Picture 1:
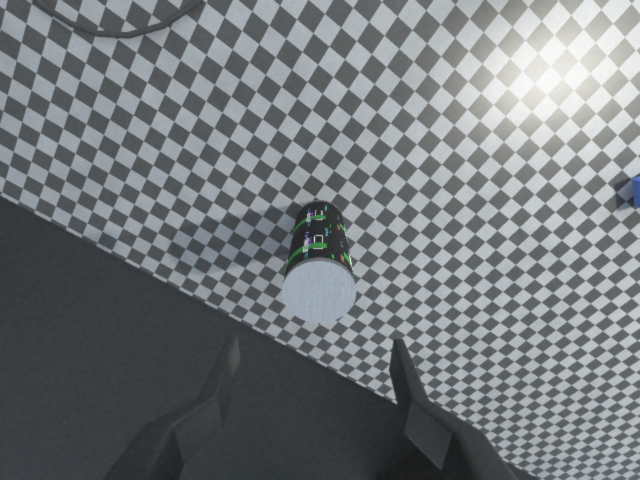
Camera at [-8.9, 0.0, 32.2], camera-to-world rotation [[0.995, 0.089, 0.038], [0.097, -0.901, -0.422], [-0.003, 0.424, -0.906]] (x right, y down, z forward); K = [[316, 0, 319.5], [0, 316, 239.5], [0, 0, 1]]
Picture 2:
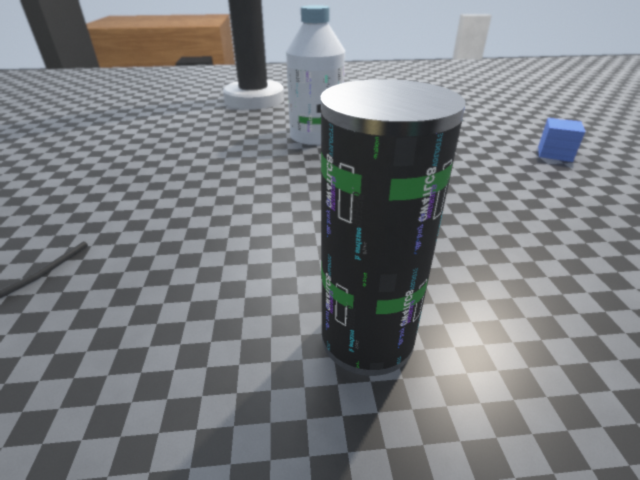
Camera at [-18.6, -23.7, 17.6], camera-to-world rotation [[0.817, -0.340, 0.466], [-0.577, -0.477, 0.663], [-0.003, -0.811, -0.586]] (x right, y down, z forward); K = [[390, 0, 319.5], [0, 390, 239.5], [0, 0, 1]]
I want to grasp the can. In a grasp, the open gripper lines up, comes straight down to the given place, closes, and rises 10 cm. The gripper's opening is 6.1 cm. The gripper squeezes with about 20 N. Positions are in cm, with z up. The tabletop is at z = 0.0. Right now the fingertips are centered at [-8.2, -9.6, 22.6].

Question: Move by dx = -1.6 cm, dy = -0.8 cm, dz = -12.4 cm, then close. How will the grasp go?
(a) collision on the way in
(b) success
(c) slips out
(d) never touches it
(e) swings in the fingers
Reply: a

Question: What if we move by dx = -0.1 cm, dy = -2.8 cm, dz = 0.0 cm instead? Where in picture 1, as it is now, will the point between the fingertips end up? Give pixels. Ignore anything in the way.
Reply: [306, 401]

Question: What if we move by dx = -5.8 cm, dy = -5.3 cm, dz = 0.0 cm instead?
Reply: [182, 430]

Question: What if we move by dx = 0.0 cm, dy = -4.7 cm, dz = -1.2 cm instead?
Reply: [307, 405]

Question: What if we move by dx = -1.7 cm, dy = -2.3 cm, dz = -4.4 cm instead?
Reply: [282, 322]
